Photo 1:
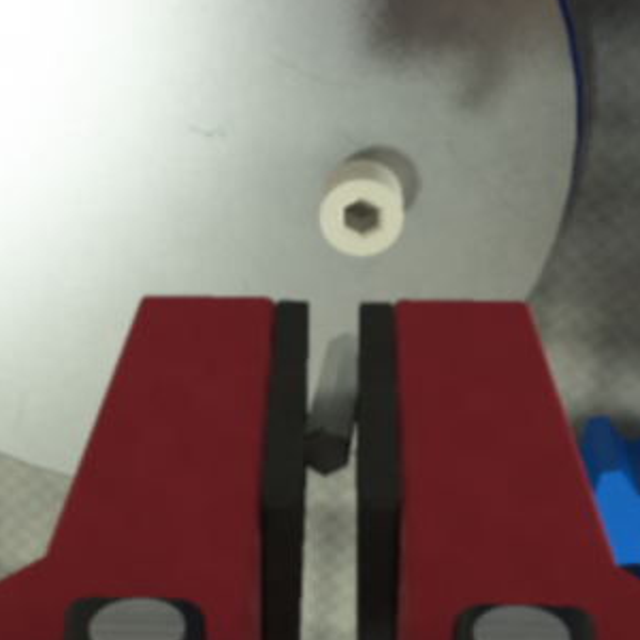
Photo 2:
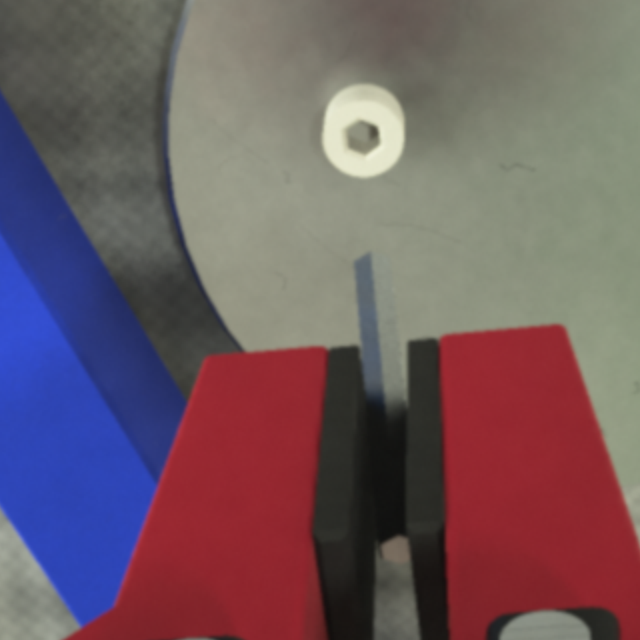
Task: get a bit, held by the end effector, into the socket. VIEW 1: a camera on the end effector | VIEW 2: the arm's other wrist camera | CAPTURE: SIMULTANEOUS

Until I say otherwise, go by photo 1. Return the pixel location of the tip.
(347, 351)

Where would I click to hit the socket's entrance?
(361, 218)

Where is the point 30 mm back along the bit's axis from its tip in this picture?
(325, 451)

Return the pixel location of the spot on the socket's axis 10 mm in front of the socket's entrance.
(362, 264)

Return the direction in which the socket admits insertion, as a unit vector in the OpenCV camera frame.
[0.02, -0.44, 0.90]

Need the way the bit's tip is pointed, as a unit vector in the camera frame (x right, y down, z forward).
[0.07, -0.17, 0.98]

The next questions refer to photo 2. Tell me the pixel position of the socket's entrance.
(363, 139)

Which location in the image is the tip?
(372, 265)

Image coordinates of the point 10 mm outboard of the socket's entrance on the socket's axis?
(360, 176)

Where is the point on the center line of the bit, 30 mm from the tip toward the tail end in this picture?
(400, 547)

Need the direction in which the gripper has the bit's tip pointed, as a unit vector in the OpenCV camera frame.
[-0.06, -0.67, 0.74]

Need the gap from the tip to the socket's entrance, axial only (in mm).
28.1 mm

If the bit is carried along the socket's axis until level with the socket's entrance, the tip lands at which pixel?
(378, 146)

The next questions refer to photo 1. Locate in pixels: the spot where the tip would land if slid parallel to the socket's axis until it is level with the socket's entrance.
(347, 208)

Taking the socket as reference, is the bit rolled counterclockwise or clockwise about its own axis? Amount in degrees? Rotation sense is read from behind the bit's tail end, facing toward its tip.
clockwise, 1°

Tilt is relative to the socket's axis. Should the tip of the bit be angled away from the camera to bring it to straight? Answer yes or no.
no

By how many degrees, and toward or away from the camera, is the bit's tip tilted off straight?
16 degrees, away from the camera.

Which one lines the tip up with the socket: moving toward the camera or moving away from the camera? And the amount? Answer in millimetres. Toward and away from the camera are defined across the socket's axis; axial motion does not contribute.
away, 1.0 mm

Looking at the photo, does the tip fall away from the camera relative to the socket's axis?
no

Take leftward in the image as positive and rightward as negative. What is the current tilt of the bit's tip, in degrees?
-2°

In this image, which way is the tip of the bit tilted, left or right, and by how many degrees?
Right, 2 degrees
